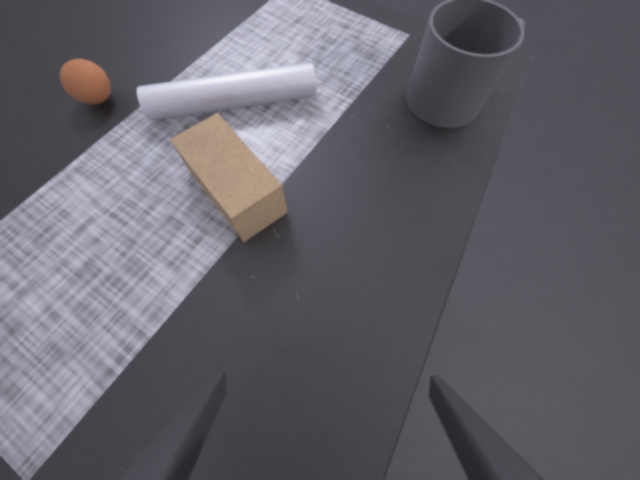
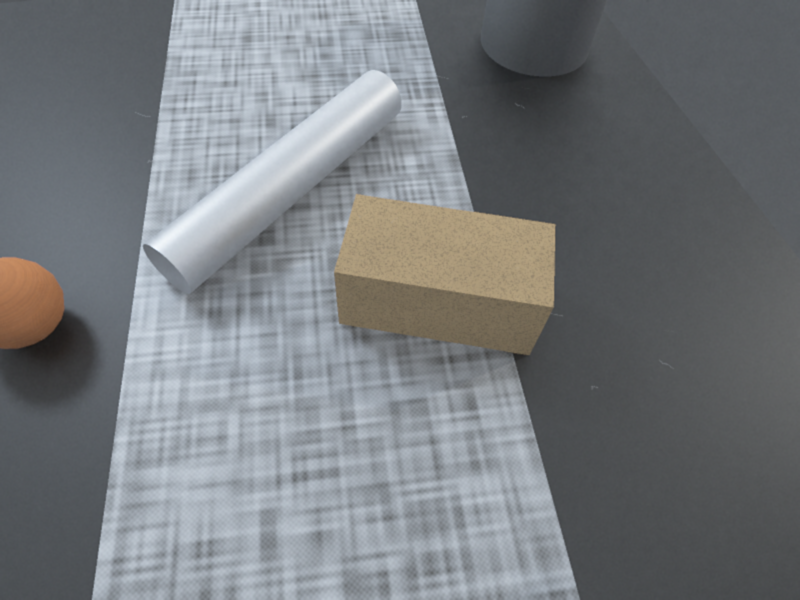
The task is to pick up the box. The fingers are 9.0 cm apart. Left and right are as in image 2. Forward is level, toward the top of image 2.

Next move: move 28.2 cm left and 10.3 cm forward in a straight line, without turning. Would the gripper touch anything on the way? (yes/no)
no
